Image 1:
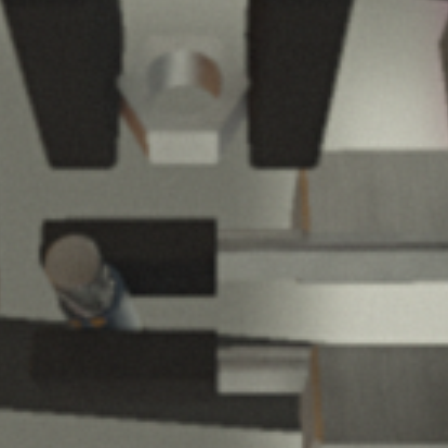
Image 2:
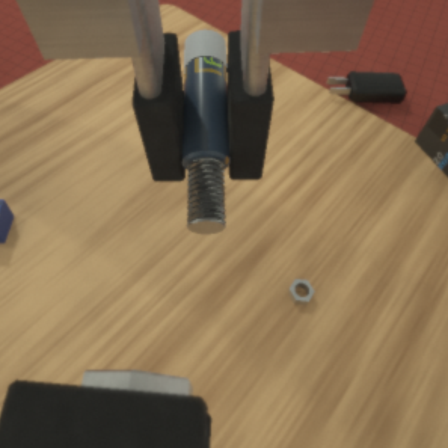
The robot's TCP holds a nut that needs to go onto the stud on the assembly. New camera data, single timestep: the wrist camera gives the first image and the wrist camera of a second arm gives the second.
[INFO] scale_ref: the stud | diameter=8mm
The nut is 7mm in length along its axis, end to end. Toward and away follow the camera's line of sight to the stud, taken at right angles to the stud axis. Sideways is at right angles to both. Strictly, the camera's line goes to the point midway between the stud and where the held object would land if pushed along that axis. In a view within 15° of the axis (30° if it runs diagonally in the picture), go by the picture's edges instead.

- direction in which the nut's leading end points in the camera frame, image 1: [0.02, 0.53, 0.85]
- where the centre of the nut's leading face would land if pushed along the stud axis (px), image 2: (153, 188)
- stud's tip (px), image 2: (206, 228)
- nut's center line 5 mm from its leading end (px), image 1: (183, 91)
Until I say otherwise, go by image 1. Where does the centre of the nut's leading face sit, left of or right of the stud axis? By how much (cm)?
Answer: right, 1.96 cm
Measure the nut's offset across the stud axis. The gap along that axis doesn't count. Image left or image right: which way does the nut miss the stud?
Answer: Image right
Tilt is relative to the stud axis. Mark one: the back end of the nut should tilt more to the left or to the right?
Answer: left
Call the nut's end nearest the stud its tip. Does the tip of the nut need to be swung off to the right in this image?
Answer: Yes.
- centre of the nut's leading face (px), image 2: (141, 377)
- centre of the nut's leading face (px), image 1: (184, 115)
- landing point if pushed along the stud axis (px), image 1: (200, 205)
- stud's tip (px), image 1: (71, 261)
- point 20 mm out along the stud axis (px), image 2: (207, 339)
